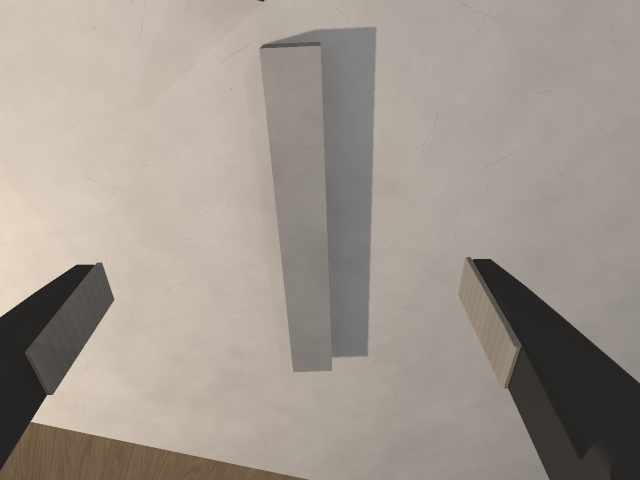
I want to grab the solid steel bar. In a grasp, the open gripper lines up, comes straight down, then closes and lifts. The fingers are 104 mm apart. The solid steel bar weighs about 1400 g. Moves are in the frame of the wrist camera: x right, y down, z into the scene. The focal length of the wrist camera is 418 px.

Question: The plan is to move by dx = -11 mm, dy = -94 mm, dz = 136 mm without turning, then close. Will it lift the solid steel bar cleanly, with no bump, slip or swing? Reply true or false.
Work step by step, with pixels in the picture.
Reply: Open fingertips: (201, 108) and (368, 105)
Their height above the table: 5 mm
Way in: clear.
The fingers overlap it by 15 mm from their tips.
Width at the pads: 33 mm
Once gripped, the pads press on it head-on.
Weight: about 1400 g
Center of mass: (304, 237), 91 mm horizontally from the middle of where it's gripped
That's more twist than the pads can resist.
Answer: false
